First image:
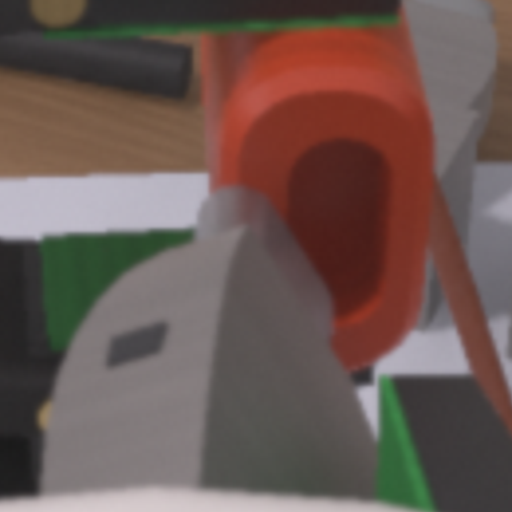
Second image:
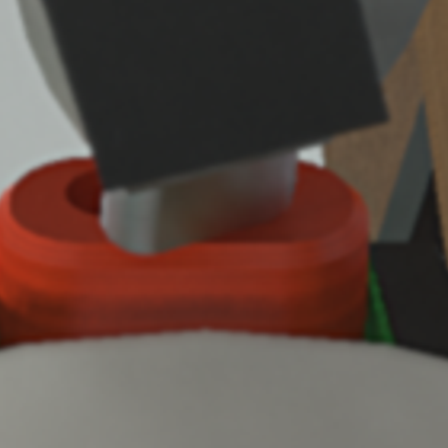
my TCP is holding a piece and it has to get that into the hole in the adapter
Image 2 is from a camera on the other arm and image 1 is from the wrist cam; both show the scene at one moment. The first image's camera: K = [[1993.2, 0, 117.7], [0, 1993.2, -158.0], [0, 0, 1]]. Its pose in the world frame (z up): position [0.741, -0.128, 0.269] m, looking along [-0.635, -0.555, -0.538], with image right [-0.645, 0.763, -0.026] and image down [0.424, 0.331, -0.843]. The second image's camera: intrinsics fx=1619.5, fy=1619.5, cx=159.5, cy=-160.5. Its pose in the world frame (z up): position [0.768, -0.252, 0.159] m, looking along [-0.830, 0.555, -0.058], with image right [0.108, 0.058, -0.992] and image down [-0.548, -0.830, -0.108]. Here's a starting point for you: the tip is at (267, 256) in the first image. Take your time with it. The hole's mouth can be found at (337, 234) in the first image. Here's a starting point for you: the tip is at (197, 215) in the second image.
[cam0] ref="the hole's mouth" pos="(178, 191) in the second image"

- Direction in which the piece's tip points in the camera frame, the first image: [0.14, -0.51, 0.85]
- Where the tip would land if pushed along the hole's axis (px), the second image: (197, 226)
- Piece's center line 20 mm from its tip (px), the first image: (247, 431)
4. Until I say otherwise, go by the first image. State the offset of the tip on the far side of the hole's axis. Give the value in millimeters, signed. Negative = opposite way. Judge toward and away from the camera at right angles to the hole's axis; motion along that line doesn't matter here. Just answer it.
0.6
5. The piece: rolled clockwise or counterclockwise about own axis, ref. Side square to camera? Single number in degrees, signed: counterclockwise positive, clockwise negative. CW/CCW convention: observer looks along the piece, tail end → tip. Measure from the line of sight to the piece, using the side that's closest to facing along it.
32
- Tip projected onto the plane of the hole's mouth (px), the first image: (266, 249)
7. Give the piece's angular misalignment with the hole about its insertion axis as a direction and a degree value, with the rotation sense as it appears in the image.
anticlockwise 29 deg
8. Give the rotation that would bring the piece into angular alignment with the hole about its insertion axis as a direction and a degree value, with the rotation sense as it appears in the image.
clockwise 29 deg
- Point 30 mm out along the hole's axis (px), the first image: (376, 483)
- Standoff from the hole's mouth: 1.1 mm
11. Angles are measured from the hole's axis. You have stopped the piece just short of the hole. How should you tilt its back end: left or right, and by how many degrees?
Right, 9°
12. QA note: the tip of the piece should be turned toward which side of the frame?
Left
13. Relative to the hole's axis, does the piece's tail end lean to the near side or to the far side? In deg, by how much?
Far side, 4 deg
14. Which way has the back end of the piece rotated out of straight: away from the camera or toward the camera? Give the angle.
Away from the camera, 4°
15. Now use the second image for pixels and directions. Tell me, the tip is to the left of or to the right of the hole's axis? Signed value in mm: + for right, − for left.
1.7
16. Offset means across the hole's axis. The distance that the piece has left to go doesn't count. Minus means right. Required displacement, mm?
1.7 mm
